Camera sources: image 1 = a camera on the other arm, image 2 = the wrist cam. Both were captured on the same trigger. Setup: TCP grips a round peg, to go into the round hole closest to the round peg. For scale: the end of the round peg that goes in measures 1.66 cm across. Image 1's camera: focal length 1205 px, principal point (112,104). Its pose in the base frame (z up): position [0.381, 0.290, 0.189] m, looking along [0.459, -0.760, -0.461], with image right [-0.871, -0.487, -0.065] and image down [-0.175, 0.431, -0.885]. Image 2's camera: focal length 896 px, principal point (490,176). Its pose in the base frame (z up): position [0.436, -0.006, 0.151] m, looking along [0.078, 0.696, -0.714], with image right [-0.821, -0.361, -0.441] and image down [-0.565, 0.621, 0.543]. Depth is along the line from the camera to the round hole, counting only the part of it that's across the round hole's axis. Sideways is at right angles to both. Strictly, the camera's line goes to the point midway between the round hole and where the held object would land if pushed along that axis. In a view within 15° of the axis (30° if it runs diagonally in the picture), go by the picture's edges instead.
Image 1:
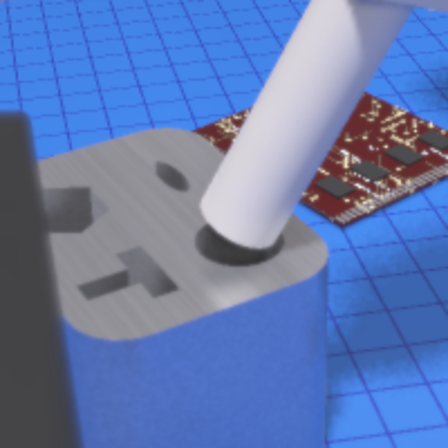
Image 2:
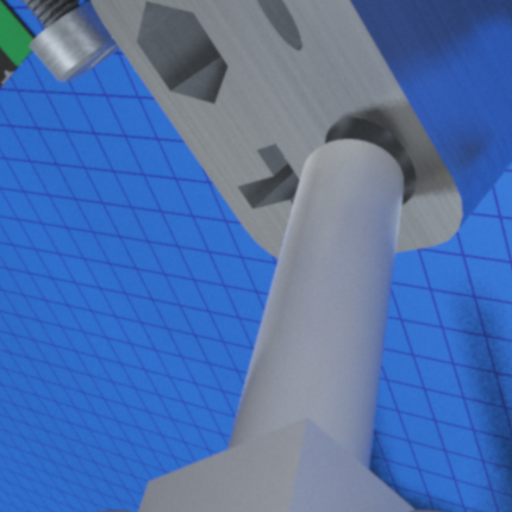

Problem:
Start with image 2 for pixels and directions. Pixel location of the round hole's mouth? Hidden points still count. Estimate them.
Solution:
(369,164)
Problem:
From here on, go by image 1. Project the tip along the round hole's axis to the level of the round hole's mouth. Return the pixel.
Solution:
(239,240)
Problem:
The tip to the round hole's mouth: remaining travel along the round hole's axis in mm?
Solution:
5.0 mm
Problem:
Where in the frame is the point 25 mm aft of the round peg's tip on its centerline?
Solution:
(295,121)
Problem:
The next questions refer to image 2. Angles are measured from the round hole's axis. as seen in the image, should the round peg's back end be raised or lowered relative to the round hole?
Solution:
it should be raised.
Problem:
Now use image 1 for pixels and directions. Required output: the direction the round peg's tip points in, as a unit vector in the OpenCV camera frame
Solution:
[-0.38, 0.79, 0.47]
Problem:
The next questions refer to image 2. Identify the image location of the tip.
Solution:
(353,180)
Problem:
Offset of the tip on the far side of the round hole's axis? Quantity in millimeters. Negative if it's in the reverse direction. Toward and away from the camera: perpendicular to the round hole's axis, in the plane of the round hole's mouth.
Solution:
0.0
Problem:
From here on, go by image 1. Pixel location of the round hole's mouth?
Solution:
(239,240)
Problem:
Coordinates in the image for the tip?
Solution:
(238,219)
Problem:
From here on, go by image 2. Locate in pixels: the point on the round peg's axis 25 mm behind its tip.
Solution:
(332,289)
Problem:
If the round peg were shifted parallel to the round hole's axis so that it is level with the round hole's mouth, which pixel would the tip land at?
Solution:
(369,164)
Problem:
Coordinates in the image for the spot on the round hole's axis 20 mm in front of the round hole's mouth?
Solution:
(299,234)
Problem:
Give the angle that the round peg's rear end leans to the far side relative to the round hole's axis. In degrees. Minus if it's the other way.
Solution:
-17
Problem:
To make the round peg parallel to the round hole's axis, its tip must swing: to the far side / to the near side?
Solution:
near side
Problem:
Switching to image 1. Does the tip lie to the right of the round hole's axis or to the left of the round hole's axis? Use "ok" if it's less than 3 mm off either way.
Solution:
ok
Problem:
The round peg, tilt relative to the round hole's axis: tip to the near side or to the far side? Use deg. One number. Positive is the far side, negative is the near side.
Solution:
1
